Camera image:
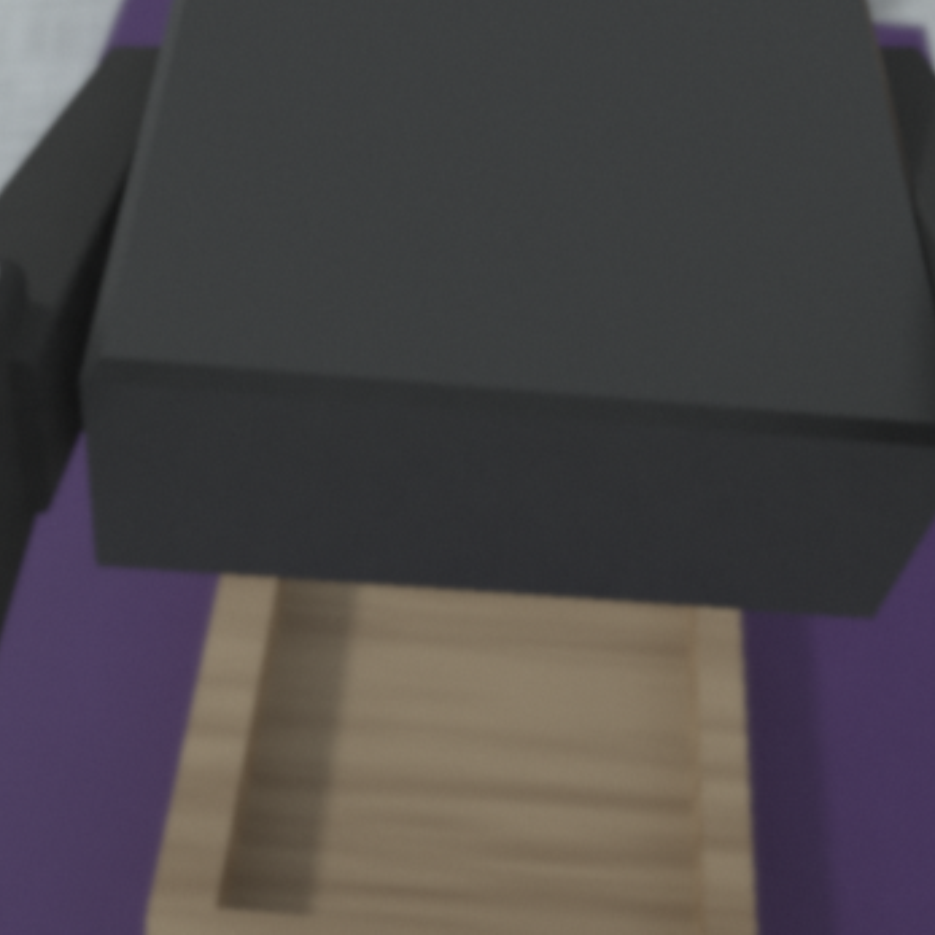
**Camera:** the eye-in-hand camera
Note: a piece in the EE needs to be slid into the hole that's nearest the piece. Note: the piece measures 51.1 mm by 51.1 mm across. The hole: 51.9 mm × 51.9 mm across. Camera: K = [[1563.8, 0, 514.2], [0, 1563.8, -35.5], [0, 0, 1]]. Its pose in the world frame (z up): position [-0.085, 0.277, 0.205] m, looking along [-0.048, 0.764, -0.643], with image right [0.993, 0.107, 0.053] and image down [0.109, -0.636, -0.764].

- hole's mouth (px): (479, 685)
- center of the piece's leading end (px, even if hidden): (495, 282)
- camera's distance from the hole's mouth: 20.3 cm
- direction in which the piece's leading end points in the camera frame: [-0.14, 0.74, 0.66]
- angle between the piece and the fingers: 69°
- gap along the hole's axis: 86 mm
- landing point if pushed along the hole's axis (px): (461, 765)
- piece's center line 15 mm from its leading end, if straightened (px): (505, 149)

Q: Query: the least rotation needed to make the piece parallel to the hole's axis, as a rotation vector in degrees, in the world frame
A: [-1, -5, 0]

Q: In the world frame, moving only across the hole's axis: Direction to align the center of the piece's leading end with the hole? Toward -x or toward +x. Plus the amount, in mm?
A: 1 mm +x

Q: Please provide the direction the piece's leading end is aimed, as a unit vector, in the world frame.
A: [-0.09, 0.02, -1.00]

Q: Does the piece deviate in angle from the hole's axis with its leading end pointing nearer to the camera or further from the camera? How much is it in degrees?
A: 1° further

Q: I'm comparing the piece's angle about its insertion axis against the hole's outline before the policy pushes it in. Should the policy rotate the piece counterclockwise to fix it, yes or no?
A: No.

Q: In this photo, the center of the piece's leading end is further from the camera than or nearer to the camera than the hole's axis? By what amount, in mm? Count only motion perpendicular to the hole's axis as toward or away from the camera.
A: 9 mm nearer

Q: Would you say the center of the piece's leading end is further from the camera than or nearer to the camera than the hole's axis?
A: nearer

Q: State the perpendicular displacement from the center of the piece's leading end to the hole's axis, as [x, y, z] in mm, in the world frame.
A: [0.9, 9.3, 0.0]

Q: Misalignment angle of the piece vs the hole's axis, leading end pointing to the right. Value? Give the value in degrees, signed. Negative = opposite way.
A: -5

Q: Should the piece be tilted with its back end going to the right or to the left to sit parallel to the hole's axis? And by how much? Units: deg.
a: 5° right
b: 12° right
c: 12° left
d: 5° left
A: d
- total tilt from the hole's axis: 5°
